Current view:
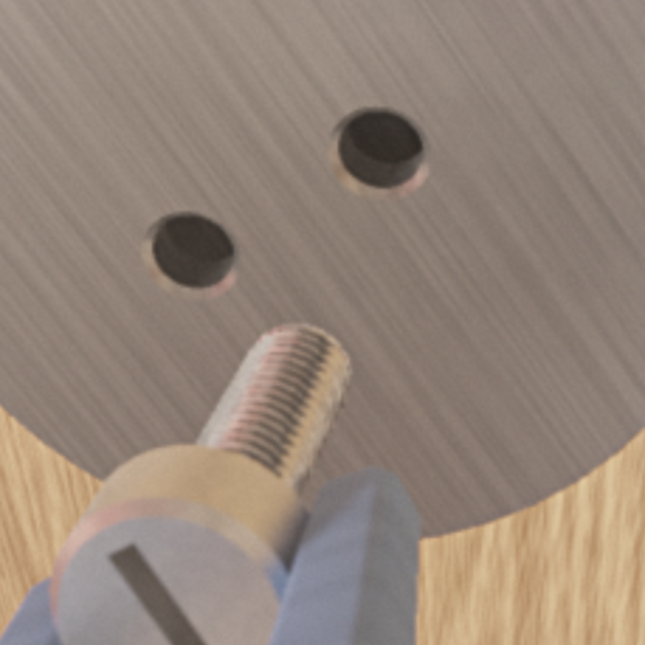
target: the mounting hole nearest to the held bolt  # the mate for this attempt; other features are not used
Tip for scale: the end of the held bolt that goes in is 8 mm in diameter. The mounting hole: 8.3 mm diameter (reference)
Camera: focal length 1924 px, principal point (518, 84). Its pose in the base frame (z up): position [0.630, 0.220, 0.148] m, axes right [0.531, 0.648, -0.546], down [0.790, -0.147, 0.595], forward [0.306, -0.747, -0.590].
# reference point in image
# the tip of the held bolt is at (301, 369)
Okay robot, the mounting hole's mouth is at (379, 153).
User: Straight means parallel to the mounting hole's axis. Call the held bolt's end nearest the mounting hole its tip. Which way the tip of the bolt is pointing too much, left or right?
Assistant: It points too much to the right.
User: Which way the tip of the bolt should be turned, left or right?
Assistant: It should be turned to the left.
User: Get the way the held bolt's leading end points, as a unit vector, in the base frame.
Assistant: [0.11, -0.57, -0.81]
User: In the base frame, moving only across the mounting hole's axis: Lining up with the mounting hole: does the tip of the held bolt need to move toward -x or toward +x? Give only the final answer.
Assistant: +x
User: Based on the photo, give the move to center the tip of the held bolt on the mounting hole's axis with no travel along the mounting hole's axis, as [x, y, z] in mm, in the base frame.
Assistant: [2.7, -2.1, 1.5]
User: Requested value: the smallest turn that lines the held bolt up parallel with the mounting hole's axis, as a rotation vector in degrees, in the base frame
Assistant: [1, 5, -4]
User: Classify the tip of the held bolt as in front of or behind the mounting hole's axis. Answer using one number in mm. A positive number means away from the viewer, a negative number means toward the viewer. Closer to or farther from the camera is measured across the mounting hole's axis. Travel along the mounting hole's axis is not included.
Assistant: -3.7
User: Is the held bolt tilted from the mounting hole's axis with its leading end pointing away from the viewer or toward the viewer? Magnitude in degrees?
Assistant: 4.7° away
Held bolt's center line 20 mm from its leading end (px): (227, 509)
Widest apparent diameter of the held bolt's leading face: 103 px
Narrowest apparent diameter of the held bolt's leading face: 90 px
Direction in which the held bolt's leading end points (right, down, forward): [0.13, -0.31, 0.94]
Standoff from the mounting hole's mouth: 43.9 mm
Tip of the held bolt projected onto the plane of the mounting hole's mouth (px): (386, 119)
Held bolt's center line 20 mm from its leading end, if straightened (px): (244, 537)
